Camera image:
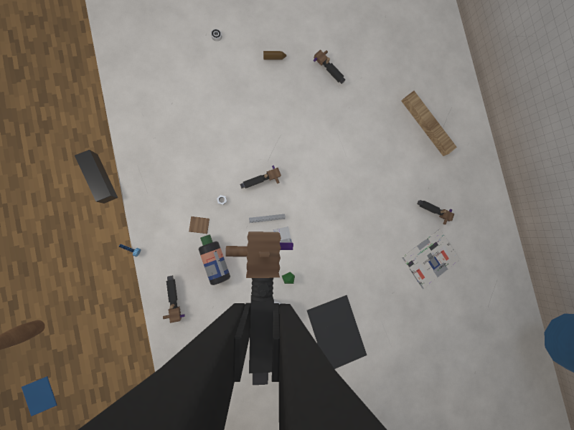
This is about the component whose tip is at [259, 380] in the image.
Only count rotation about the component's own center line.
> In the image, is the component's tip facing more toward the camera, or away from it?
Away
